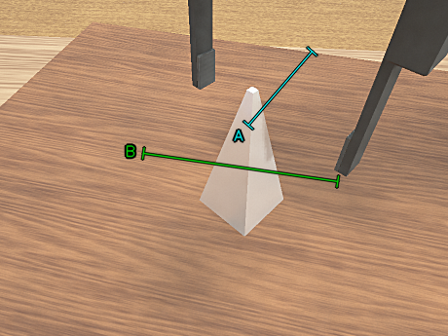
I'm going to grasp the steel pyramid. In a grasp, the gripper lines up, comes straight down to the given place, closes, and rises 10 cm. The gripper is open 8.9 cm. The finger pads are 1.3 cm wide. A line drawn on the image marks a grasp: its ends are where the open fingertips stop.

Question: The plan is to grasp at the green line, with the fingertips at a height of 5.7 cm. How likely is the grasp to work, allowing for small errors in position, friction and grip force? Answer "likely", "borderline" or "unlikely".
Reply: unlikely
